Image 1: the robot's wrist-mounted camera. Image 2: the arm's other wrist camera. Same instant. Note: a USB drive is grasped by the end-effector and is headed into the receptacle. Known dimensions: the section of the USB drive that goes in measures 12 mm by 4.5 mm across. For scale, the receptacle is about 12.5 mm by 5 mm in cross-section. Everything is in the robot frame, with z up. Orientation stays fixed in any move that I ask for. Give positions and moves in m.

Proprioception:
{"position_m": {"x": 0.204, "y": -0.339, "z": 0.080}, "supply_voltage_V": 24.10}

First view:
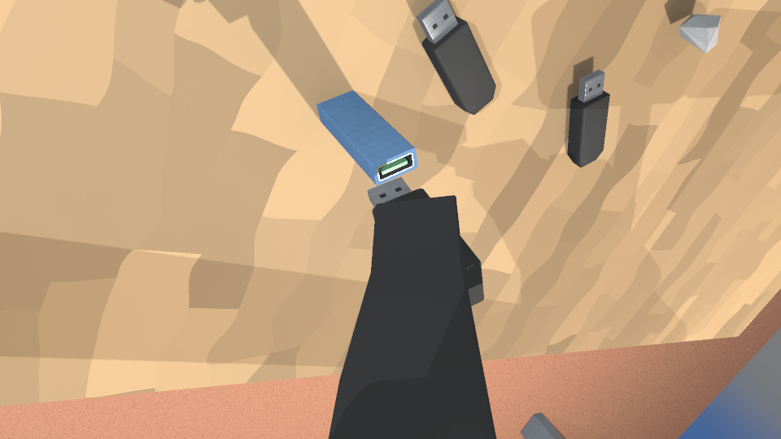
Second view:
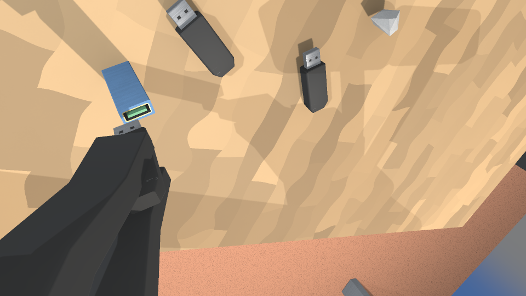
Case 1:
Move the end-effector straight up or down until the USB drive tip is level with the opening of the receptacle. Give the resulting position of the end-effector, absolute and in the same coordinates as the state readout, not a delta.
{"x": 0.204, "y": -0.339, "z": 0.075}
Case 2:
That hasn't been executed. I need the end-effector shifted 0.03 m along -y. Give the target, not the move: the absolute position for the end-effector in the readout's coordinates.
{"x": 0.204, "y": -0.369, "z": 0.080}
